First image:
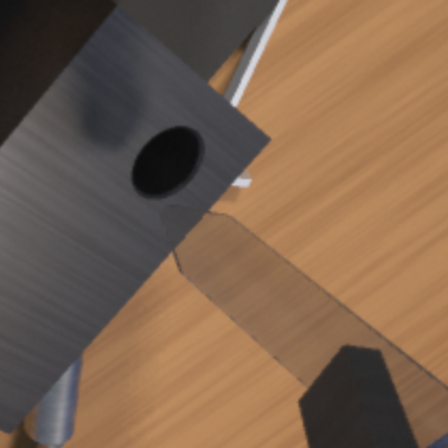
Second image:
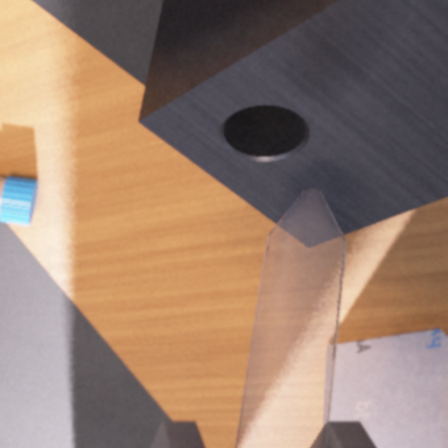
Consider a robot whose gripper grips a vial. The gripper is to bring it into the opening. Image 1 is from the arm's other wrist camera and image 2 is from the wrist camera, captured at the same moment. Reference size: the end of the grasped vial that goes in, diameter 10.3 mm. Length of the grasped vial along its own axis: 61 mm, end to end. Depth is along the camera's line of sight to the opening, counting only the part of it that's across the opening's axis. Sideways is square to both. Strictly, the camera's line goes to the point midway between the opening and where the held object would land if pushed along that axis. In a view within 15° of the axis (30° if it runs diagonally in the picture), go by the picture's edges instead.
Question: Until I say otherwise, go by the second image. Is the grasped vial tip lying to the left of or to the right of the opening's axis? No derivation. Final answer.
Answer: right
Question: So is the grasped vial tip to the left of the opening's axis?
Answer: no
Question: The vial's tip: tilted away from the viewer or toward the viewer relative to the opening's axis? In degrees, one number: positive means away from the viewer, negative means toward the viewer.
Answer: -1
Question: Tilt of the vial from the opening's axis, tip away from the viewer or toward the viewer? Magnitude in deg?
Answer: toward, 1°
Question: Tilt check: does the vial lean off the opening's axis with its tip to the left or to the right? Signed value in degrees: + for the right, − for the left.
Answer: 2
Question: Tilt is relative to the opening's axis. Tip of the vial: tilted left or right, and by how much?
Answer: Right by 2°
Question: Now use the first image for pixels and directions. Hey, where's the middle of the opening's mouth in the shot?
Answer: [168, 163]
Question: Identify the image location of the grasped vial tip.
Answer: [167, 212]
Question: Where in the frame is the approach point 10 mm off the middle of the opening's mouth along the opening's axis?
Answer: [207, 197]
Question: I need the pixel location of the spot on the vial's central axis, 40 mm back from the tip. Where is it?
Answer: [381, 393]
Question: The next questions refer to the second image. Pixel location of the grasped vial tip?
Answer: [312, 193]
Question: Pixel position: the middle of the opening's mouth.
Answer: [263, 134]
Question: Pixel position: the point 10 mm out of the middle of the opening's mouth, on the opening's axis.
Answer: [258, 181]
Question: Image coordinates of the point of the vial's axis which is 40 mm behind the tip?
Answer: [282, 432]
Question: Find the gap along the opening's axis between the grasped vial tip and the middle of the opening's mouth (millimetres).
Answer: 11.1 mm
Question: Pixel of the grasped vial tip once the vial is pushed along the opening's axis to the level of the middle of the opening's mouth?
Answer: [315, 139]
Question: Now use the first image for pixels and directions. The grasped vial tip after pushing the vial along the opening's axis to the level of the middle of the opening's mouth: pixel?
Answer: [125, 172]
